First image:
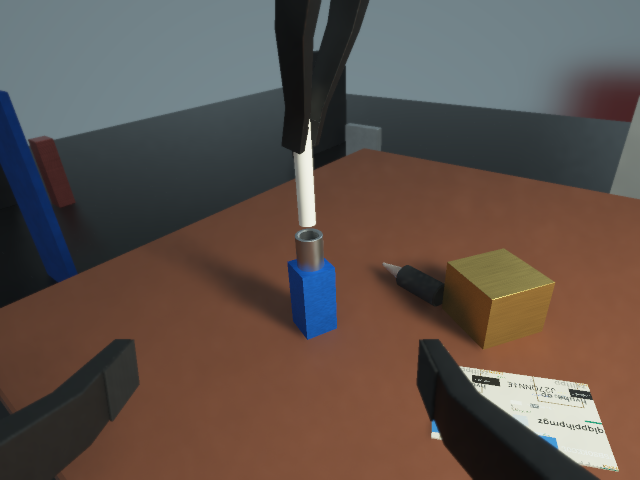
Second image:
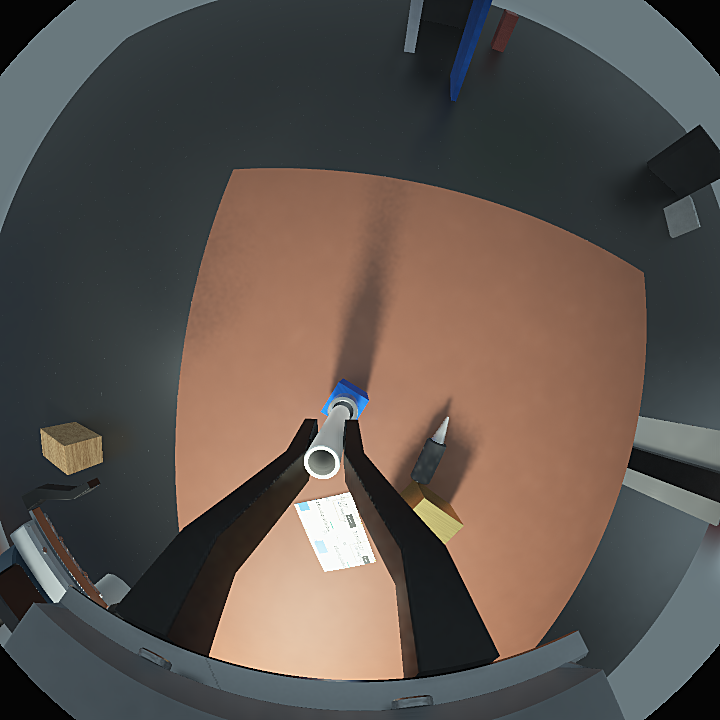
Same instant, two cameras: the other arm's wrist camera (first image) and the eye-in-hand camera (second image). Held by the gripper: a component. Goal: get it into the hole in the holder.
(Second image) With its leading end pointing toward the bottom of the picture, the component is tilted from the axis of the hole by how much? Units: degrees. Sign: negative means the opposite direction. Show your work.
Leading end at (340, 414)
50 mm back along its center line: (331, 437)
If it were straight, that would be at (331, 437)
The difference has a component of 0.0 px toward the bottom of the picture
At about 2.52 px/mm, that's 0.0 / 2.52 = 0.0 mm
Its rear end leans asin(0.0 / 50) = 0° that way
Answer: 0

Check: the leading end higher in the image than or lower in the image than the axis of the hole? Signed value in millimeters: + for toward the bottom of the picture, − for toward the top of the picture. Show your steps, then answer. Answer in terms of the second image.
Leading end at (340, 414), hole at (342, 411)
Gap along the axis ≈ 8.2 mm
Pushed straight in, it lands at (341, 412)
Its miss has a component of 0.0 px toward the bottom of the picture
Scale that way ≈ 1.69 px/mm
Offset = 0.0 / 1.69 = 0.0 mm
Answer: 0.0
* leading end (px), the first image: (307, 223)
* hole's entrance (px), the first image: (308, 234)
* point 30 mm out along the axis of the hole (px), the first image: (305, 189)
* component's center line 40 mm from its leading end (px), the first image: (303, 160)
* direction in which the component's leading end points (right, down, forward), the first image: [0.04, 0.87, 0.49]
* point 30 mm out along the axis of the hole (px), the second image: (338, 422)
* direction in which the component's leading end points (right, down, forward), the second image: [0.00, 0.01, 1.00]
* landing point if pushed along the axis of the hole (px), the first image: (308, 235)
